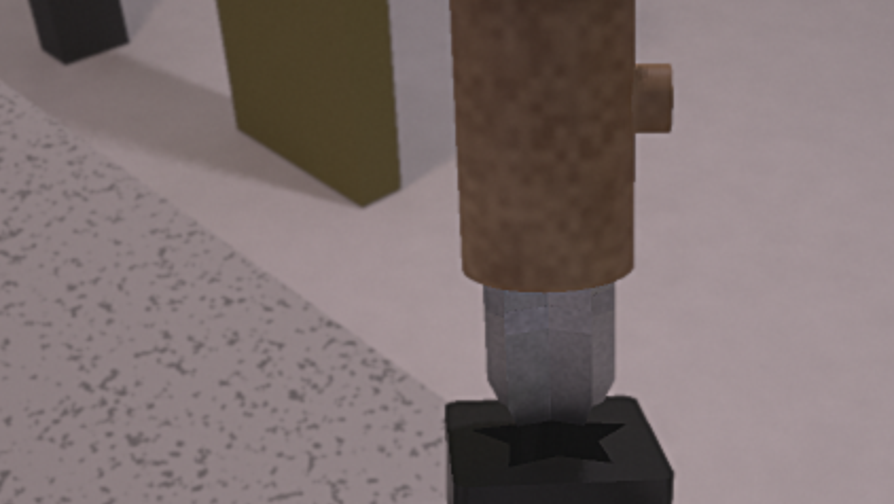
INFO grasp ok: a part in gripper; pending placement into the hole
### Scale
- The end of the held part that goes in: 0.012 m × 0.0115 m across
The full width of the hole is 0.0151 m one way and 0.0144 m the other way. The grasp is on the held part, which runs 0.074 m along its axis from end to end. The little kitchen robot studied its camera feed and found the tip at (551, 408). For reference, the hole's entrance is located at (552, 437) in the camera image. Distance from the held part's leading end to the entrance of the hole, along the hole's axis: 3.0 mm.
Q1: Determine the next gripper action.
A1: Twist the part 8° anticlockwise, as seen from its rear end. Then slide it straight in.
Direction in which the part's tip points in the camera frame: [0.02, 0.94, 0.34]
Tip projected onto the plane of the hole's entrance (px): (551, 438)
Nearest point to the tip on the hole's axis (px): (552, 407)
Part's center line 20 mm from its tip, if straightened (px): (554, 195)
